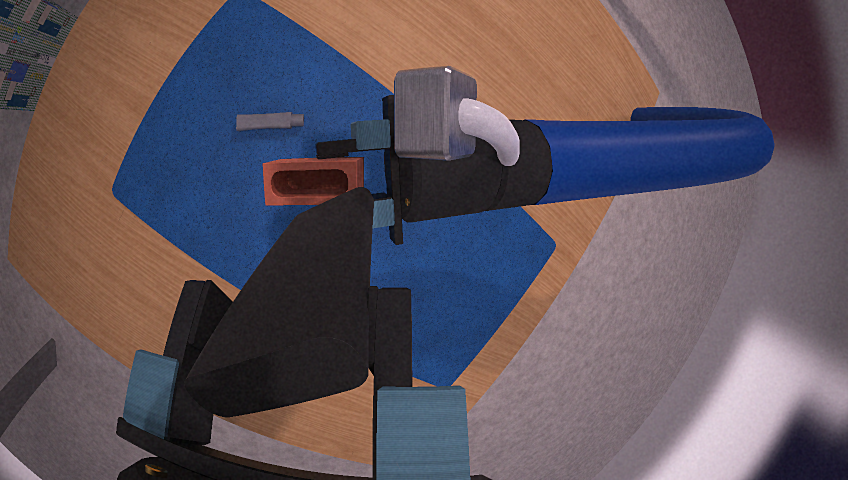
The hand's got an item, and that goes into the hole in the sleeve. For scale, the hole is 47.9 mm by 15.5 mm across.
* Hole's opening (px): [307, 183]
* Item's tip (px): [332, 213]
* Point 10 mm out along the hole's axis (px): [302, 186]
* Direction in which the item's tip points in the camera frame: [-0.14, -0.38, 0.92]
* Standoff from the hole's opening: 13.3 mm
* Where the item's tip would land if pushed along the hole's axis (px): [337, 207]
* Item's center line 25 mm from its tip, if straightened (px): [320, 226]

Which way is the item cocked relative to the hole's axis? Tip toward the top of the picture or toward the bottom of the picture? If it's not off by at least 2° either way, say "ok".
Up

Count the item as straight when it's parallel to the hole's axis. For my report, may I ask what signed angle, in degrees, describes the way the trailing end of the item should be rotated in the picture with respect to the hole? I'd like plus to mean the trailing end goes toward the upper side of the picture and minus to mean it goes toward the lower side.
+3°

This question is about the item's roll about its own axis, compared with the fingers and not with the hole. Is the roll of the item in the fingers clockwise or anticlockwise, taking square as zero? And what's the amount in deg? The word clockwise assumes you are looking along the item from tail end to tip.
Anticlockwise, 21°

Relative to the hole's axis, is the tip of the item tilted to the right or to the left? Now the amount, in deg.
Left, 4°

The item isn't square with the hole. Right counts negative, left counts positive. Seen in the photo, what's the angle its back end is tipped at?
-4°

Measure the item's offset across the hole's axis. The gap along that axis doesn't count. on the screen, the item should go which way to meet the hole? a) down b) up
b

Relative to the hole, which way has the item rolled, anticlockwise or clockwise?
Anticlockwise

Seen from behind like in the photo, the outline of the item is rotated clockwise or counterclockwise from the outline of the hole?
counterclockwise
